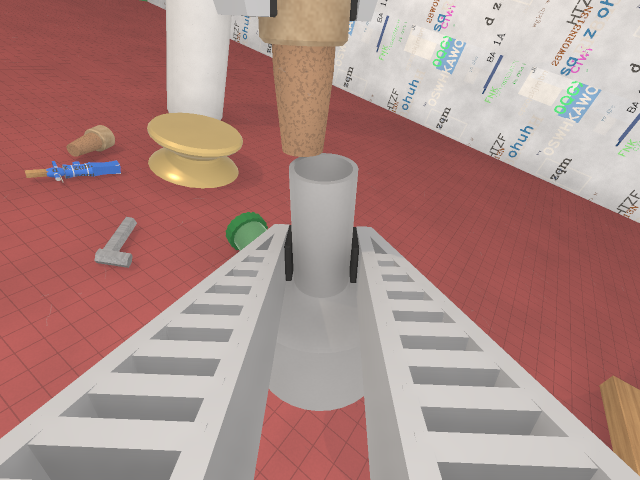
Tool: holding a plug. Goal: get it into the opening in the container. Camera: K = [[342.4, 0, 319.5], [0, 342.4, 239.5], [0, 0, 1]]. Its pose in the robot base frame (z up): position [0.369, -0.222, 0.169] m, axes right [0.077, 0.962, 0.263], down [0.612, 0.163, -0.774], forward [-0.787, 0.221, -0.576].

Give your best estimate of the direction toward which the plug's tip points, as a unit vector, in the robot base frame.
[0.09, 0.22, -0.97]
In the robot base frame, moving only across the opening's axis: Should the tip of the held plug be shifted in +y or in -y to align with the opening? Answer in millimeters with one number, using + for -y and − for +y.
-5
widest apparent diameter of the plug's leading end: 40 px
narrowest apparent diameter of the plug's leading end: 13 px
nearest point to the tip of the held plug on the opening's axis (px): [323, 160]
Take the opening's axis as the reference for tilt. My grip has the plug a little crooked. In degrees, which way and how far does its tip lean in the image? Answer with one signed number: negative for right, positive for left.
2°
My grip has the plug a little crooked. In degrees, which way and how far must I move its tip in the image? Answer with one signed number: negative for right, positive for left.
-2°
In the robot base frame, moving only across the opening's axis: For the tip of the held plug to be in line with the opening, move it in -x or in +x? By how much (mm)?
+x, 7 mm
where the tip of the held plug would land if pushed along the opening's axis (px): [302, 156]
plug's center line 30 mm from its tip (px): [304, 16]
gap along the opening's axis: 2 mm
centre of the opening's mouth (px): [323, 167]
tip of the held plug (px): [302, 150]
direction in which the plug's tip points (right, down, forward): [-0.04, 0.84, 0.54]
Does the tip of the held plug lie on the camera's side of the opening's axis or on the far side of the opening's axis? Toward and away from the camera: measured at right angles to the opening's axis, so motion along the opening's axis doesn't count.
far side
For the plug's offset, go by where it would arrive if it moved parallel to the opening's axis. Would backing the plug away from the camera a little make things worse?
Yes
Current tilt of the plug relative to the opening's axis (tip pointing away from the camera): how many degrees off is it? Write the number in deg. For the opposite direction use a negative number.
-5
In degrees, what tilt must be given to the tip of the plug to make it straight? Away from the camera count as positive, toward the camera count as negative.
+5°
